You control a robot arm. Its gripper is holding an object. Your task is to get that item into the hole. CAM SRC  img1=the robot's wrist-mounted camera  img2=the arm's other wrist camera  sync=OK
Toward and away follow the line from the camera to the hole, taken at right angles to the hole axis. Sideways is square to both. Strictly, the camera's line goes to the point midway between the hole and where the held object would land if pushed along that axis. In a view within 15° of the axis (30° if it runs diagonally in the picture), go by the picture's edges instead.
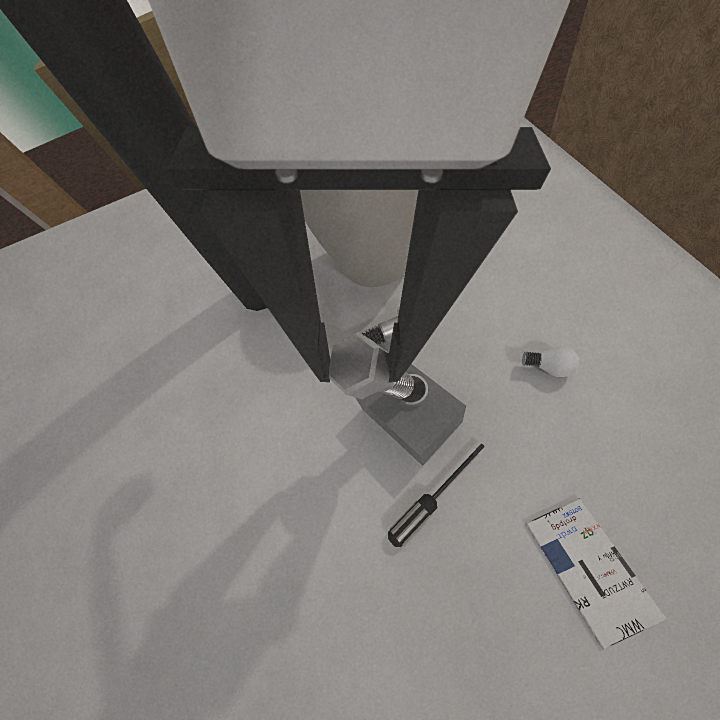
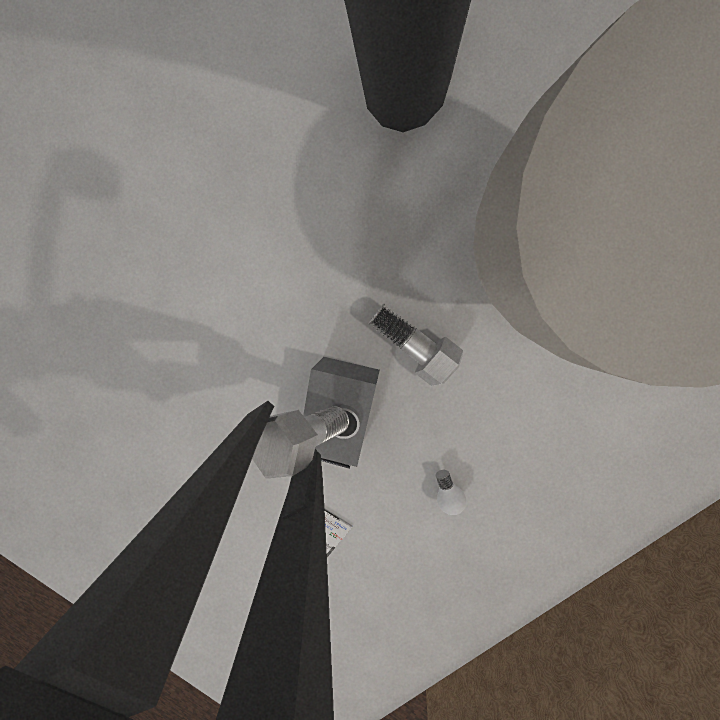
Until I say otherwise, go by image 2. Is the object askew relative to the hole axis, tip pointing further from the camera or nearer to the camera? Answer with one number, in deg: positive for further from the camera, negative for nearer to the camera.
2

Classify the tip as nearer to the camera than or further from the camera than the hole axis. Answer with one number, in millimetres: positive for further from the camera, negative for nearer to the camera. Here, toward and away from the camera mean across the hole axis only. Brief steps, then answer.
Image 2: tip at (337, 419), hole at (342, 423)
Image 1: tip at (401, 385), hole at (411, 388)
Let g be the gap along the axis, d the offset away from image 2's camera, and s the offset to the right in image 2
s ≈ -4.7 mm
In image 2 it looks -1.1 mm out along the axis: 0.46 g + 0.89 d + 0.02 s = -1.1
In image 1 it looks 3.4 mm out along the axis: 0.39 g - 0.81 d + 0.43 s = 3.4
Solving: g = 5.6 mm, d = -4.0 mm
=> -4.0

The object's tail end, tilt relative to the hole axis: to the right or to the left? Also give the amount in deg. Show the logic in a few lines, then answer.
Tip at (337, 419)
50 mm back along its center line: (293, 438)
If it were straight, that would be at (320, 457)
The difference has a component of 32.3 px to the left
At about 1.77 px/mm, that's 32.3 / 1.77 = 18.2 mm
Its tail end leans asin(18.2 / 50) = 21° that way, so its tip points to the right
=> 21° left
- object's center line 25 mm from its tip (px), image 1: (386, 378)
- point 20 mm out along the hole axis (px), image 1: (409, 377)
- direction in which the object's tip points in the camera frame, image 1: [0.52, 0.23, 0.82]
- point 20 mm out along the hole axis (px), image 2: (337, 436)
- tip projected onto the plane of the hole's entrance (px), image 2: (338, 416)
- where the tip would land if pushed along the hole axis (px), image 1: (402, 388)

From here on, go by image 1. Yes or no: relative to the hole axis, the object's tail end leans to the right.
no

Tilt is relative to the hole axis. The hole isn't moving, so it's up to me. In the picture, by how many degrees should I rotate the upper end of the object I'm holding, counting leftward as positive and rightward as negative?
-20°
